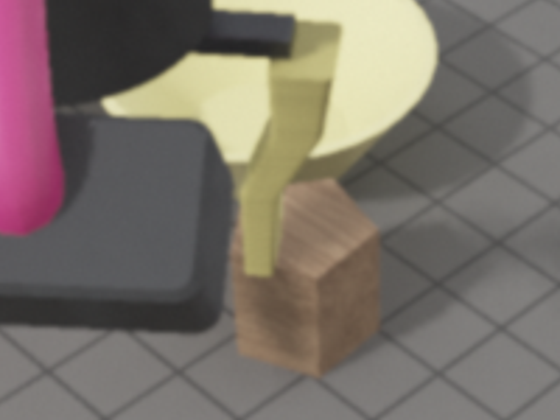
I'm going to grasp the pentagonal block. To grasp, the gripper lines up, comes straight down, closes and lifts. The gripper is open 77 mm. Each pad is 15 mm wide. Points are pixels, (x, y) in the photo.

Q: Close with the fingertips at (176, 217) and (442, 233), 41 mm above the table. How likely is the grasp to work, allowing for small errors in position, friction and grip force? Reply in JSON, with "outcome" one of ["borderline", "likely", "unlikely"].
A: {"outcome": "borderline"}
